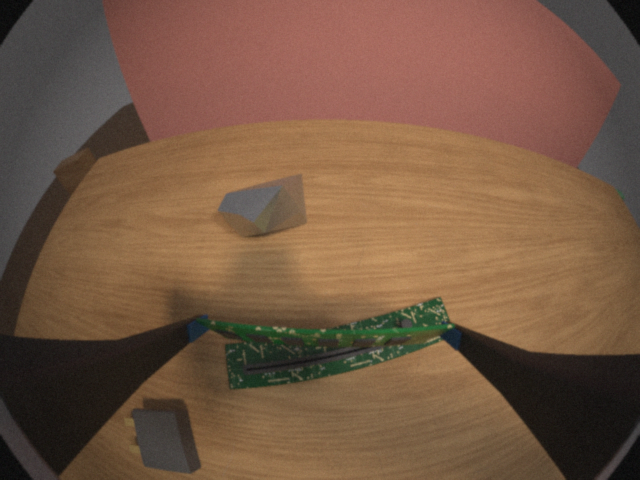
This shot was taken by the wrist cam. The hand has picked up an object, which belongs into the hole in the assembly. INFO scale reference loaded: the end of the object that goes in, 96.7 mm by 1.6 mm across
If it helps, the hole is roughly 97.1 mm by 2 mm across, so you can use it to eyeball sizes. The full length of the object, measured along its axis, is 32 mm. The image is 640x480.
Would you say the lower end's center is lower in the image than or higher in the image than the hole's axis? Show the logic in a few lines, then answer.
Lower end at [324, 345], hole at [322, 358]
Gap along the axis ≈ 38.2 mm
Pushed straight in, it lands at [323, 354]
Its miss has a component of 3.8 px up in the image
Scale that way ≈ 1.55 px/mm
Offset = 3.8 / 1.55 = 2.5 mm
So: higher

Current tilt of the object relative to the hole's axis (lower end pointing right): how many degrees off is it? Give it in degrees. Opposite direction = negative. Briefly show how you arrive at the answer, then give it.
Lower end at [324, 345]
30 mm back along its center line: [323, 332]
If it were straight, that would be at [326, 333]
The difference has a component of 2.1 px left
At about 2.9 px/mm, that's 2.1 / 2.9 = 0.7 mm
Its rear end leans asin(0.7 / 30) = 1° that way, so its lower end points right
So: 1

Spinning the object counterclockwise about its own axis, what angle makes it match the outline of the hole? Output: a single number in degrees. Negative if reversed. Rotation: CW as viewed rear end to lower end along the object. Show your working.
Across its lower end, its midline runs from [231, 338] to [418, 342]
Matched to the hole, that would run from [231, 359] to [414, 321]
So it's rolled about 14° clockwise
So: 14

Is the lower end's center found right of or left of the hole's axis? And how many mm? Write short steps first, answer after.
Lower end at [324, 345], hole at [322, 358]
Gap along the axis ≈ 38.2 mm
Pushed straight in, it lands at [323, 354]
Its miss has a component of 1.5 px right
Scale that way ≈ 1.62 px/mm
Offset = 1.5 / 1.62 = 0.9 mm
So: 0.9 mm right

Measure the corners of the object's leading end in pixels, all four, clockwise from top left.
[232, 336], [418, 340], [418, 343], [231, 339]

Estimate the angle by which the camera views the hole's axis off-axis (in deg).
5

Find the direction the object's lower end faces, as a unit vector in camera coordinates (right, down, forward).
[0.03, 0.57, 0.82]

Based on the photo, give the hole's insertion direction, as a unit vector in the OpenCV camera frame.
[0.00, 0.56, 0.83]
